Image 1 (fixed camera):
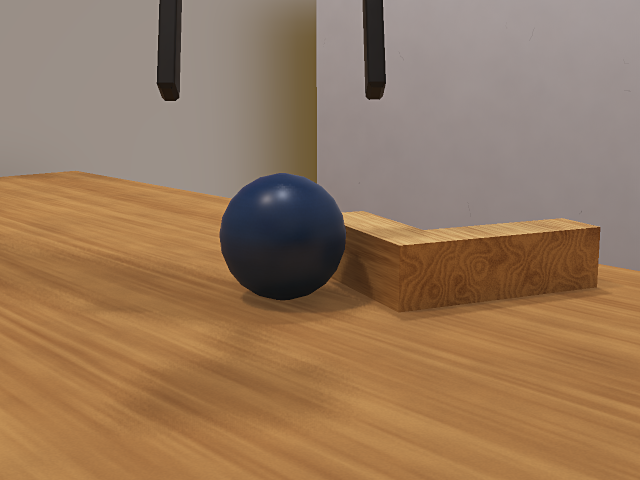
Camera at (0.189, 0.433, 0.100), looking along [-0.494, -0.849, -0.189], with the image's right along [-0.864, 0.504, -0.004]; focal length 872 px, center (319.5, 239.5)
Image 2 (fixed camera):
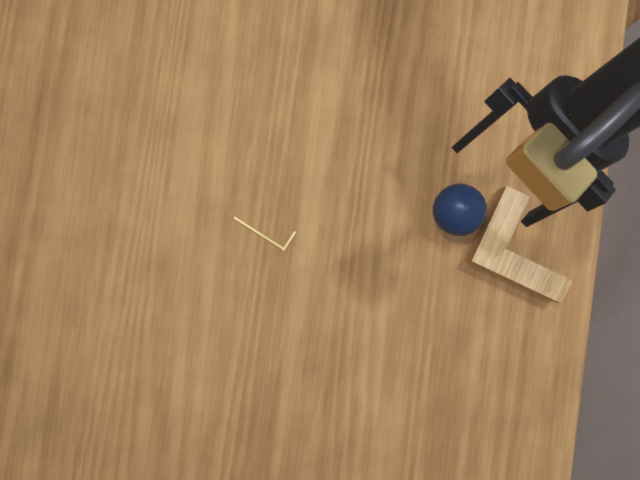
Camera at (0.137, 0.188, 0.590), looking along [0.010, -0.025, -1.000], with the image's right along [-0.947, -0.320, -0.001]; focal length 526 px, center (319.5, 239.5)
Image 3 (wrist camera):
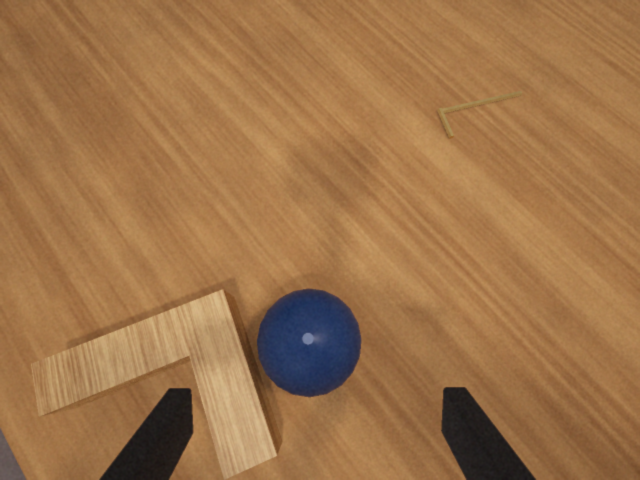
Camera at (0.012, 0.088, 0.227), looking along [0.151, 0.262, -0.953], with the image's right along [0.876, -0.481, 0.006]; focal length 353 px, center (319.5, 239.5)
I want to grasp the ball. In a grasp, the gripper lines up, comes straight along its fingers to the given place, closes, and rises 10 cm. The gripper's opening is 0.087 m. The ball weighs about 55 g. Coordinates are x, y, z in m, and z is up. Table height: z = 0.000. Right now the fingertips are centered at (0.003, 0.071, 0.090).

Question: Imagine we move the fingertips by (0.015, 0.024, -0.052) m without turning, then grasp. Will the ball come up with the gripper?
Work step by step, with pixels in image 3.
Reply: Open fingertips: (237, 333) and (405, 332)
Their height above the table: 0.037 m
Way in: clear.
The fingers overlap it by 0.021 m from their tips.
Width at the pads: 0.052 m
Once gripped, the pads press on it about 20° from head-on.
Weight: about 55 g
Center of mass: (309, 340)
The pads can hold that.
Answer: Yes.

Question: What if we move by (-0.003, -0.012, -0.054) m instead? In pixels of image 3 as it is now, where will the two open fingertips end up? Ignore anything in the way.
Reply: (234, 417) and (412, 417)

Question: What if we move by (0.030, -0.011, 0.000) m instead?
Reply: (284, 391) and (526, 391)

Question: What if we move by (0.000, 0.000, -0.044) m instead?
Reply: (225, 394) and (409, 393)

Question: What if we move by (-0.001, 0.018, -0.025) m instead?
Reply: (195, 359) and (395, 359)

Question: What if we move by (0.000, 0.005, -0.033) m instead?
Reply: (214, 387) and (409, 386)
